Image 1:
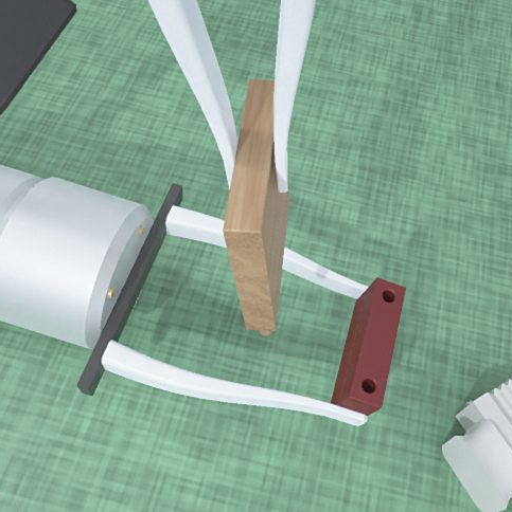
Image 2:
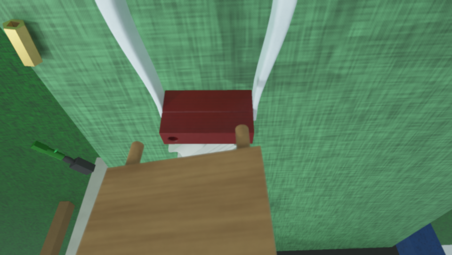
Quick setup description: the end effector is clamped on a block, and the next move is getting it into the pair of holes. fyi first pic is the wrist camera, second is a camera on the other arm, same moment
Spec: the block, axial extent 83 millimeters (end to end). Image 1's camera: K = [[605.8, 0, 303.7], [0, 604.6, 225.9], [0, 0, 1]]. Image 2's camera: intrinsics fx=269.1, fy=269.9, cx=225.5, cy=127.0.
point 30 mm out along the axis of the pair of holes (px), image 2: [205, 183]
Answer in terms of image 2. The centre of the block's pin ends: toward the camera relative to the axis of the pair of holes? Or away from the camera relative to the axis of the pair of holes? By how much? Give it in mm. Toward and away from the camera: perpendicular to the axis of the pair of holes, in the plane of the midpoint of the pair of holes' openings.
toward, 57.2 mm
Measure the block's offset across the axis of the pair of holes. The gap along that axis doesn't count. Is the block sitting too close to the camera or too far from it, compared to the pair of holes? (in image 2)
Too close
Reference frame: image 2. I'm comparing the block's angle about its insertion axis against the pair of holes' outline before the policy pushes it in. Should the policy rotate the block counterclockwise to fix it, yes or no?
No.
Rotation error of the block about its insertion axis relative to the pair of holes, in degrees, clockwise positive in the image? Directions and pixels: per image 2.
-11
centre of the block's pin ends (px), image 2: [188, 136]
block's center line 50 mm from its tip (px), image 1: [262, 210]
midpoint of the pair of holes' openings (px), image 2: [207, 139]
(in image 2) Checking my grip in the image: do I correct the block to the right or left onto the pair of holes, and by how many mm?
Right, 9.7 mm
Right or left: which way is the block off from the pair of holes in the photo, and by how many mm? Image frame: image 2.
Left, 9.7 mm
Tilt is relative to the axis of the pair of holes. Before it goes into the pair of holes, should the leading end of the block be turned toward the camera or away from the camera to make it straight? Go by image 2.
toward
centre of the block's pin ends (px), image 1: [271, 278]
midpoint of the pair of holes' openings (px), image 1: [379, 339]
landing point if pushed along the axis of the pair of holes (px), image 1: [260, 302]
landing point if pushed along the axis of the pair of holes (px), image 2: [192, 83]
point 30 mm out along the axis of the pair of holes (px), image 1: [404, 318]
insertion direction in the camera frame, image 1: [-0.24, 0.45, 0.86]
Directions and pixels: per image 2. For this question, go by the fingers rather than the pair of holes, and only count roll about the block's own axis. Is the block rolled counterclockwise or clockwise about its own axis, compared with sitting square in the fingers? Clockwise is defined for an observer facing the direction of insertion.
clockwise
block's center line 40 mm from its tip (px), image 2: [178, 229]
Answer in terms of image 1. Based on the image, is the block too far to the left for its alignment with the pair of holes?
Yes
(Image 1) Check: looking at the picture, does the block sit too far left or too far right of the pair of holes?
Too far left
